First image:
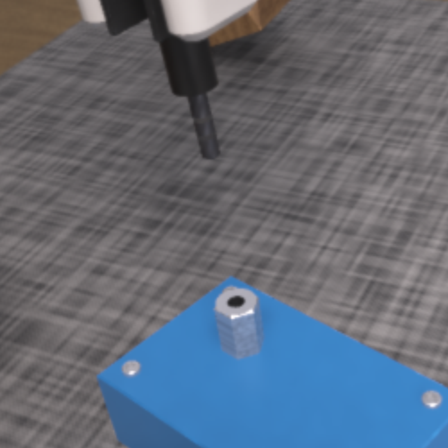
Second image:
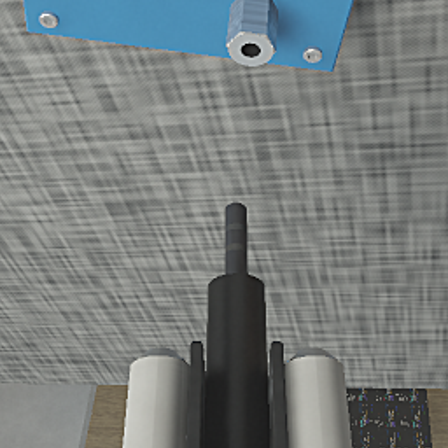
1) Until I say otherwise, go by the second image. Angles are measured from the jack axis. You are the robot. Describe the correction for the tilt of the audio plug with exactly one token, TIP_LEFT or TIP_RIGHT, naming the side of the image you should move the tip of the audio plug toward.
TIP_RIGHT

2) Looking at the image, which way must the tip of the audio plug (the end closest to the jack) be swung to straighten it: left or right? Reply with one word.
right
